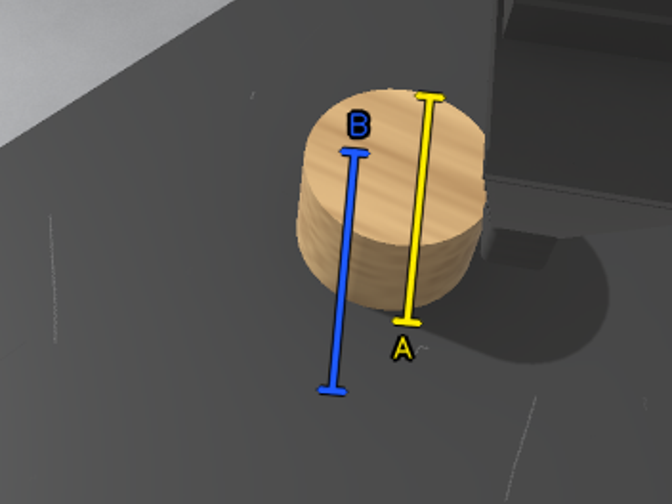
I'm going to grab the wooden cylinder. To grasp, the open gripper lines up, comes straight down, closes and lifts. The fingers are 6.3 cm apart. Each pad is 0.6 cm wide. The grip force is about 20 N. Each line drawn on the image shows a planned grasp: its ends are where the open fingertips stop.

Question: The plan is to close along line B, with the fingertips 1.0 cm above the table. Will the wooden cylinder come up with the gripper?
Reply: No
